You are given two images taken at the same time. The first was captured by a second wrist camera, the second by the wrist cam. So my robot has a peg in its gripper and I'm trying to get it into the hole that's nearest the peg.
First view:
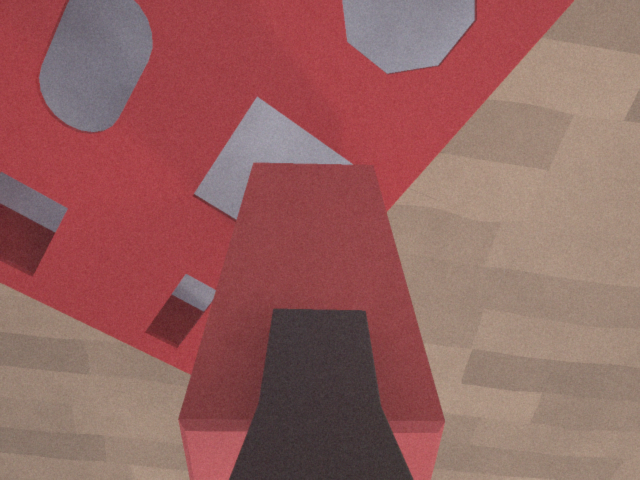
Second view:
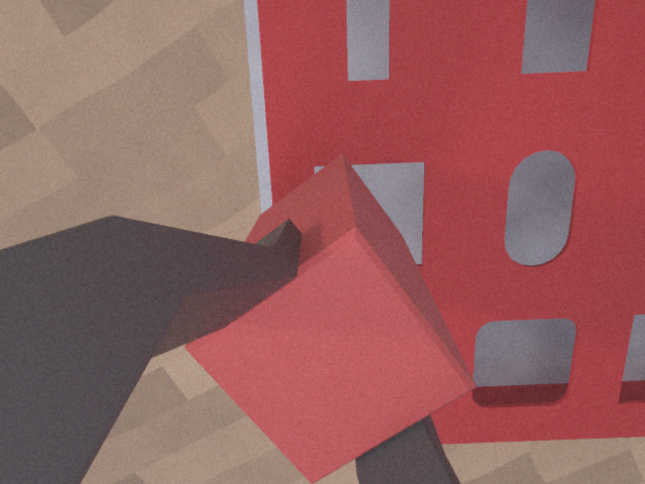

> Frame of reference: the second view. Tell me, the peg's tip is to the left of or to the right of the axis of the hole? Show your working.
Tip at (331,224), hole at (370,218)
Gap along the axis ≈ 6.3 mm
Pushed straight in, it lands at (331,219)
Its miss has a component of 38.7 px to the left
Scale that way ≈ 2.45 px/mm
Offset = 38.7 / 2.45 = 15.8 mm
Answer: left

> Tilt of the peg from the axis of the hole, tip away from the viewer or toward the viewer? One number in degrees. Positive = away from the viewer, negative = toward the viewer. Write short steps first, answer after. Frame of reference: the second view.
Tip at (331,224)
50 mm back along its center line: (331,269)
If it were straight, that would be at (335,271)
The difference has a component of 3.1 px toward the viewer
At about 3.13 px/mm, that's 3.1 / 3.13 = 1.0 mm
Its back end leans asin(1.0 / 50) = 1° that way, so its tip points away from the viewer
Answer: 1

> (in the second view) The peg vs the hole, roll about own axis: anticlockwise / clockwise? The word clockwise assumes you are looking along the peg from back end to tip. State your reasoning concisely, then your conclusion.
Across its tip, its midline runs from (293,251) to (370,196)
Matched to the hole, that would run from (284,225) to (378,222)
So it's rolled about 35° anticlockwise
Answer: anticlockwise
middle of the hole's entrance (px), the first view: (276,183)
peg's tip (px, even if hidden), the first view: (312,215)
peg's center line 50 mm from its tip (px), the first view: (311,303)
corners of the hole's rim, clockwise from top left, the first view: (257,96), (362,171), (292,256), (192,196)
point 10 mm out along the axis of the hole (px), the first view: (273,195)
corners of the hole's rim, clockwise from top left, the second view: (314,166), (425,162), (422,266), (318,270)
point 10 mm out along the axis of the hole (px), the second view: (372,225)
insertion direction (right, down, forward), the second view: [-0.01, -0.32, 0.95]
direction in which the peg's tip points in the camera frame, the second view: [0.02, -0.30, 0.95]
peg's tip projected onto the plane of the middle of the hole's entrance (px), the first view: (312,207)

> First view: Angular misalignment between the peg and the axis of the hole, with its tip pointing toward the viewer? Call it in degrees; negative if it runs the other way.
1

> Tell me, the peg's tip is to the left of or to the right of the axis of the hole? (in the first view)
right

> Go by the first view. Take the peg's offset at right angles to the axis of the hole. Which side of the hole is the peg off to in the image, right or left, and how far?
Right, 14.1 mm
